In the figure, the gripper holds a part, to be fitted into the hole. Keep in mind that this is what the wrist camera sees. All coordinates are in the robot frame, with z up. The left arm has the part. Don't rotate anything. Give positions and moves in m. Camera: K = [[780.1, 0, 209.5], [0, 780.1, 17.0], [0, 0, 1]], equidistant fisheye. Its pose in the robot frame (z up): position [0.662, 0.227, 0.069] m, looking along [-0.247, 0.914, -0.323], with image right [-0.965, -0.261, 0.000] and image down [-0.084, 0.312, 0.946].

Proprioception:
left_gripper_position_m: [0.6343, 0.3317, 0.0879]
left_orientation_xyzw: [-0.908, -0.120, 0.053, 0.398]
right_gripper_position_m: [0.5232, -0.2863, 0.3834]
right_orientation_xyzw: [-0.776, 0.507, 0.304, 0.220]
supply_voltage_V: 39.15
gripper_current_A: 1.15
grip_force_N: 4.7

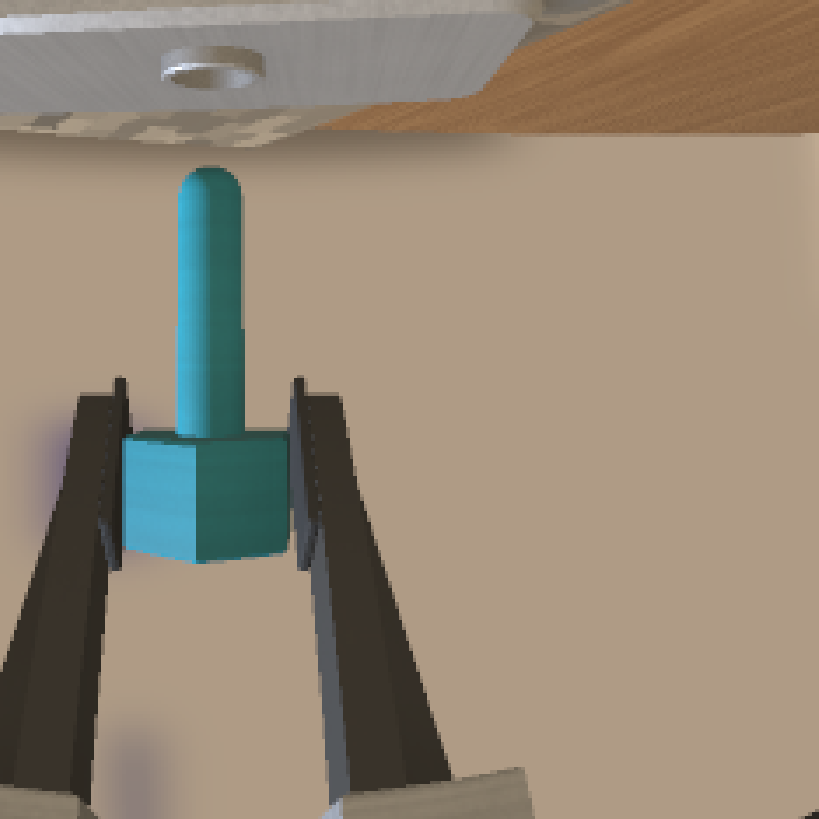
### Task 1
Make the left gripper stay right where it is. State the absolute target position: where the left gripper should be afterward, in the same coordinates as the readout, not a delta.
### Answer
[0.6343, 0.3317, 0.0879]
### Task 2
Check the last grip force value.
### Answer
4.7 N
